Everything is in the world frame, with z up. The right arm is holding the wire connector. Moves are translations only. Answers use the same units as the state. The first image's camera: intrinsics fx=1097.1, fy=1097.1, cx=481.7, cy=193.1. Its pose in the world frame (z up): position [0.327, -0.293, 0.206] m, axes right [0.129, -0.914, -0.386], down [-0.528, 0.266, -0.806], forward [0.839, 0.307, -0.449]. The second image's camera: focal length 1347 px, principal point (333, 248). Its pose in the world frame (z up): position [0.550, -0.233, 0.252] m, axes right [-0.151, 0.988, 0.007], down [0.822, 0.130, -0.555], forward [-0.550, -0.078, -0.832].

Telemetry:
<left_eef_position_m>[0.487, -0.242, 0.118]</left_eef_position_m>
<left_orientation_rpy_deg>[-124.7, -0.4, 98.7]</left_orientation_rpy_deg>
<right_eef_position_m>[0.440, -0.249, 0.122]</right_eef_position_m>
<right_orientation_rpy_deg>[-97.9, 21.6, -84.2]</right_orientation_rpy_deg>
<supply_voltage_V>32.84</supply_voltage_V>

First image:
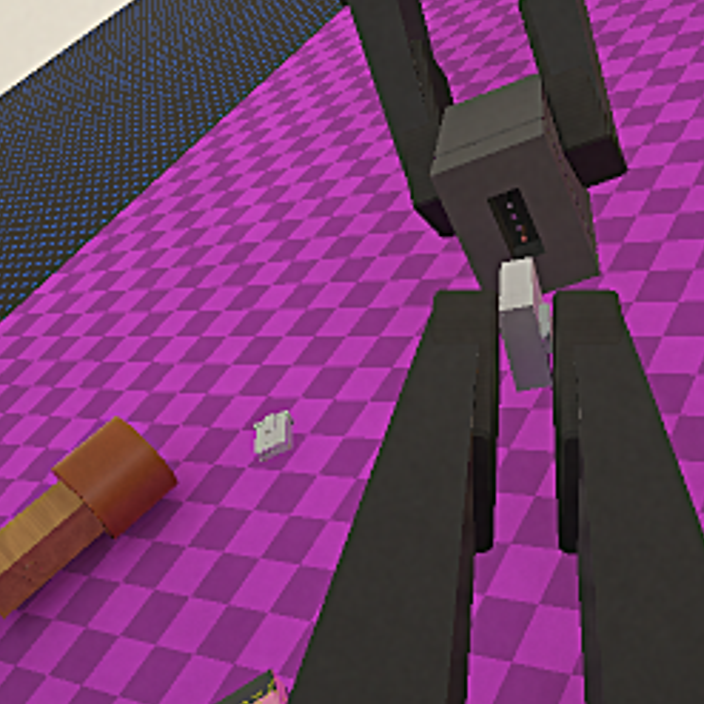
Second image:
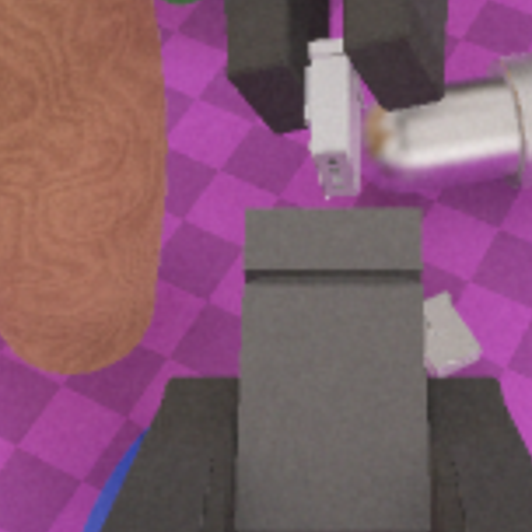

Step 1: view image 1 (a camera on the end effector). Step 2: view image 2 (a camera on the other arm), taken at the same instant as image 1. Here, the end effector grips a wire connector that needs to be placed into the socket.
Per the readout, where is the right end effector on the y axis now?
-0.249
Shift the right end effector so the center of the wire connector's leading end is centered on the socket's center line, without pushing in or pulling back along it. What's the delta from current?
[0.001, 0.000, 0.005]
